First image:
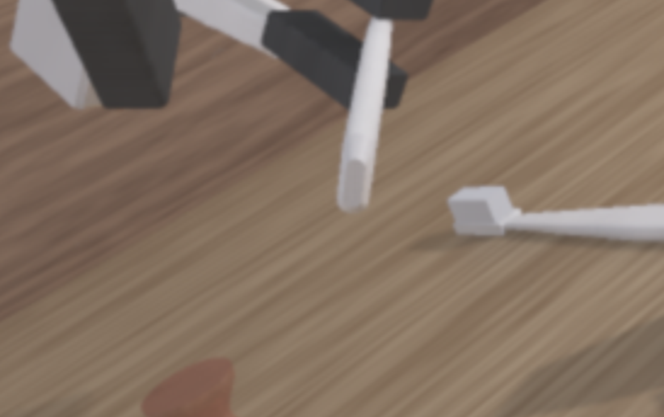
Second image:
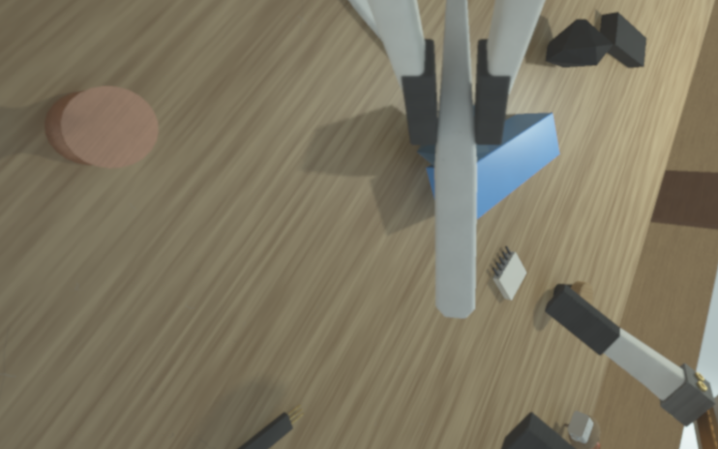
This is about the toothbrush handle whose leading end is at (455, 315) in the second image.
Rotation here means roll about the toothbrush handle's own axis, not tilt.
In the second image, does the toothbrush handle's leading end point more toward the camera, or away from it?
Away
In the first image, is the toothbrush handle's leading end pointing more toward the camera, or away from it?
Toward
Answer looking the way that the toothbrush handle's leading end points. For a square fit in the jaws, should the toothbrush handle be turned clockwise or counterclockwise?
Counterclockwise
